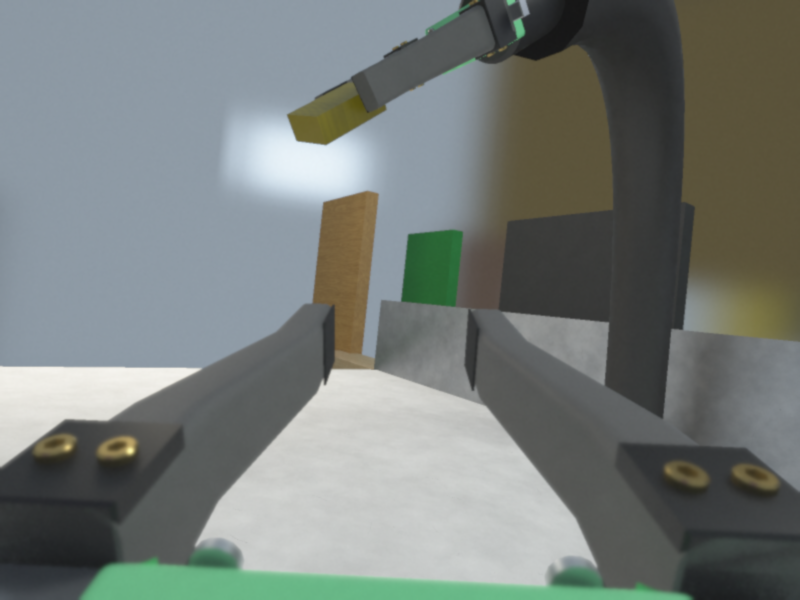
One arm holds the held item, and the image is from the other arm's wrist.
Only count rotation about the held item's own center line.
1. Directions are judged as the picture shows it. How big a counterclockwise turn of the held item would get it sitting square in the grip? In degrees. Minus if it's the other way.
17
